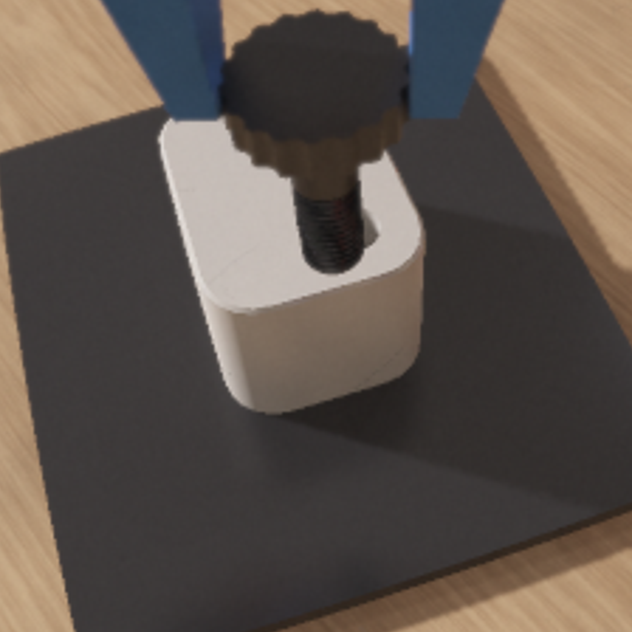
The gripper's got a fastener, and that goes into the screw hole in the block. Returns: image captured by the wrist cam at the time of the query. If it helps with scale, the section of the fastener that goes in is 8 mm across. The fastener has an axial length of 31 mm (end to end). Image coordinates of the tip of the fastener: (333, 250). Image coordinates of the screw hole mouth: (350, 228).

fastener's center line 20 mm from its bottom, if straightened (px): (324, 135)
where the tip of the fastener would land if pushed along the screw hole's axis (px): (342, 360)
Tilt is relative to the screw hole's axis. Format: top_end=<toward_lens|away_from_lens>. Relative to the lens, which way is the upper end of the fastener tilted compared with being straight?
top_end=toward_lens
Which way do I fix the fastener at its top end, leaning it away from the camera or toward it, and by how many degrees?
Away from the camera, 3.3°
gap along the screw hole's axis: 25.6 mm
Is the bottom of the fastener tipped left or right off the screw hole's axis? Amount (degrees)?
1.2° right
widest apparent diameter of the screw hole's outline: 60 px
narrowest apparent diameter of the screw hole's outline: 46 px
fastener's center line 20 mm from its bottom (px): (321, 143)
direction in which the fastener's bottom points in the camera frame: [0.02, 0.46, 0.89]
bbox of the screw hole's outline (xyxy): [320, 205, 380, 252]
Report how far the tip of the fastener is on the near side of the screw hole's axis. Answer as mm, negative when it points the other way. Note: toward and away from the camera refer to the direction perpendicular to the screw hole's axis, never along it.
+24.5
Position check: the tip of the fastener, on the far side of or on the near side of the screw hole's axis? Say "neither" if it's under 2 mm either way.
near side
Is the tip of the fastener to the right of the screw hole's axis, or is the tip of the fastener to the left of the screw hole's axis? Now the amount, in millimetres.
2.5 mm left
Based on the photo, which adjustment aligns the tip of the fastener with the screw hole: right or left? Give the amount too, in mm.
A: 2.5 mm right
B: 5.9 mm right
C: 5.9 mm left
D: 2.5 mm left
A
